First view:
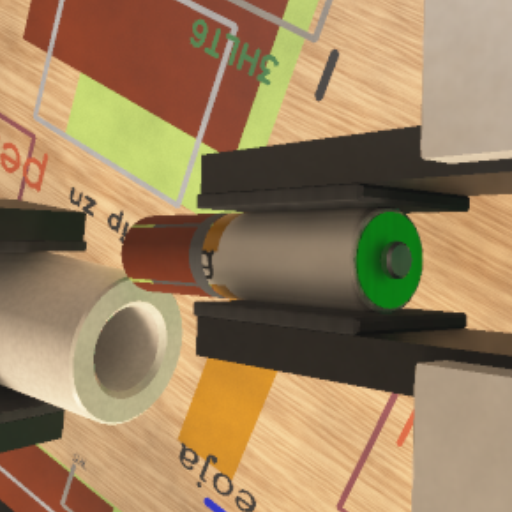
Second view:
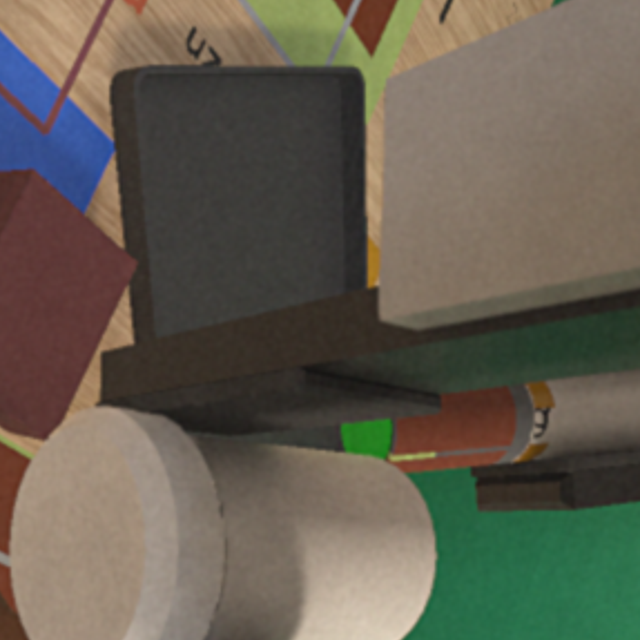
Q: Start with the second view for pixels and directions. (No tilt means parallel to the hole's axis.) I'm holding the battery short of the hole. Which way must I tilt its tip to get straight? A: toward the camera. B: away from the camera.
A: A

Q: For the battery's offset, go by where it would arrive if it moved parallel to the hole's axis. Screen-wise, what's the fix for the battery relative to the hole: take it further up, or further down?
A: Take it further down on the screen.

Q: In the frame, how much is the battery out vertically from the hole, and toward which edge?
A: 13.7 mm, toward the top edge

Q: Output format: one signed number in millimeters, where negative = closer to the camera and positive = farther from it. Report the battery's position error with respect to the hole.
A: 1.9

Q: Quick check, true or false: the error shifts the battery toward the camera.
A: False

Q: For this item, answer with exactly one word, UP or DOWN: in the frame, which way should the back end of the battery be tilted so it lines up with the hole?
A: DOWN

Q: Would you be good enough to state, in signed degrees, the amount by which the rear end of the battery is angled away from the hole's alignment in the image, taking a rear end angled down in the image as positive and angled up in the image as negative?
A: -9°

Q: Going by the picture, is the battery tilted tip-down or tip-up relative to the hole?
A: tip-down
